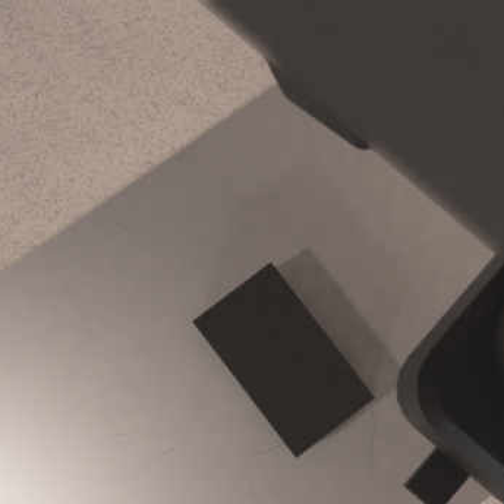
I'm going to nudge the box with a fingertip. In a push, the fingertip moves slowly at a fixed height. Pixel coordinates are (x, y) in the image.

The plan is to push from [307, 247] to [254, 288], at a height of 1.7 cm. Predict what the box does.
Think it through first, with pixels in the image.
In the image, it goes mostly left.
The center of mass is at [283, 360].
The push's line passes above the center of mass.
Pushing left, above the center of mass, turns it counterclockwise.
Answer: It slides, and turns counterclockwise by about 20° (seen from above).
